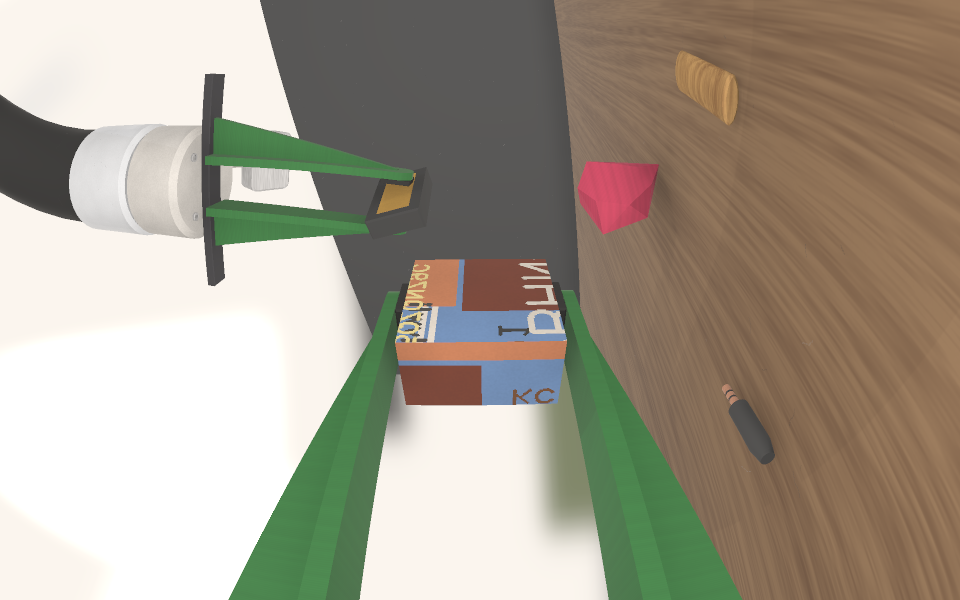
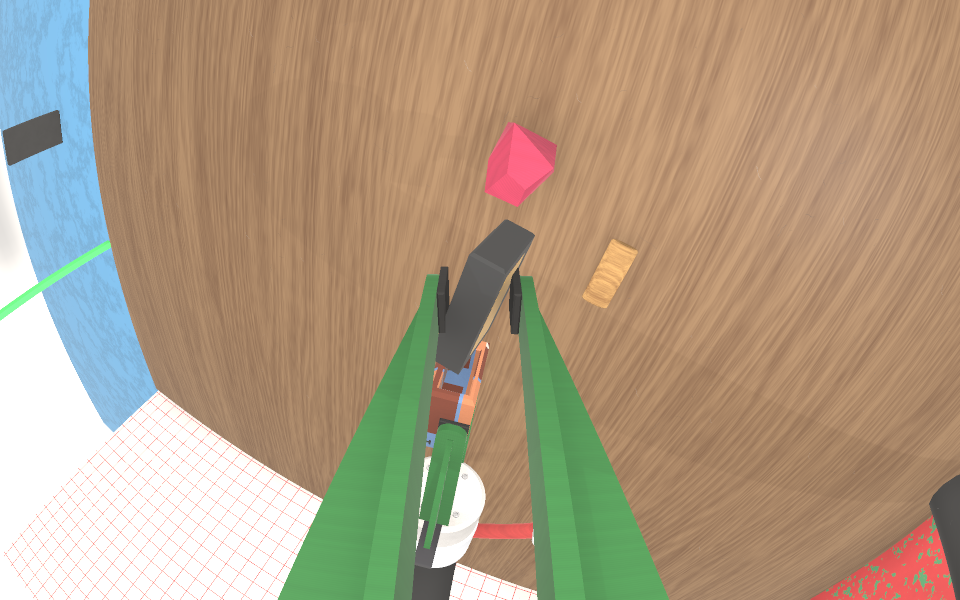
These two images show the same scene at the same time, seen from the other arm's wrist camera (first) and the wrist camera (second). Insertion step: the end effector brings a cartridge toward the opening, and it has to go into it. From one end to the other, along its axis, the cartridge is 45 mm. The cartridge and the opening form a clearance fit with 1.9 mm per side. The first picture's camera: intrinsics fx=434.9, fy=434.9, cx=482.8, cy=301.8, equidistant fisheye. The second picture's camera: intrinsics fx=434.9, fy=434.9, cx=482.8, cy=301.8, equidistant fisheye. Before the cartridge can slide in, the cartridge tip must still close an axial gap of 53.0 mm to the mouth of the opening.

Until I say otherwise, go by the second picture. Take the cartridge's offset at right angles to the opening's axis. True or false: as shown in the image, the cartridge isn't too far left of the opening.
False
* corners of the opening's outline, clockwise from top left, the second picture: (453, 343), (480, 350), (468, 394), (438, 386)
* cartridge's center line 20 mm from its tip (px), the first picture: (400, 203)
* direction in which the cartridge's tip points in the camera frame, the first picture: [0.03, 0.69, -0.72]
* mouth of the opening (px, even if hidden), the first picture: (474, 284)
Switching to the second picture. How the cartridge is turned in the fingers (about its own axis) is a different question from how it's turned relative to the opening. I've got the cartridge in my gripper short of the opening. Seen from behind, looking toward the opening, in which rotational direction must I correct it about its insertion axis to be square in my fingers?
Counter-clockwise
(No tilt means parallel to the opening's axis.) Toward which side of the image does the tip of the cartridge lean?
Left
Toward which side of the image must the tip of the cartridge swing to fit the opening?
Right
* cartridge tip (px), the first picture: (394, 225)
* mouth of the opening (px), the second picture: (460, 367)
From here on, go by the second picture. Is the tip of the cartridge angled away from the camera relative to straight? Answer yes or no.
yes
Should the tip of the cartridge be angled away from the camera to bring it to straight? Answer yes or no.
no
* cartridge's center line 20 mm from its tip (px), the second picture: (478, 303)
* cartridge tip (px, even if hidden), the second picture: (460, 344)
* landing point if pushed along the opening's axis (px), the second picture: (445, 428)
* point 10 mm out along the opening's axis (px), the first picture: (475, 271)
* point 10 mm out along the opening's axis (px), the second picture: (463, 353)
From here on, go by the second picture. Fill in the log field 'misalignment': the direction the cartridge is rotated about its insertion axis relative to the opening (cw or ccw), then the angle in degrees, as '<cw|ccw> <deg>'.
cw 14
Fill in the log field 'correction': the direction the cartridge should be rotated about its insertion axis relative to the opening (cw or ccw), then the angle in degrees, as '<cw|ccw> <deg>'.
ccw 14
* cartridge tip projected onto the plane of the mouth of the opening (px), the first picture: (371, 283)
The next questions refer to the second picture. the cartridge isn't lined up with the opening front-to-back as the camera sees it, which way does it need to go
back, away from the camera
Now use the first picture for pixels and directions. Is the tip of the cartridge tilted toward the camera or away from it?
away
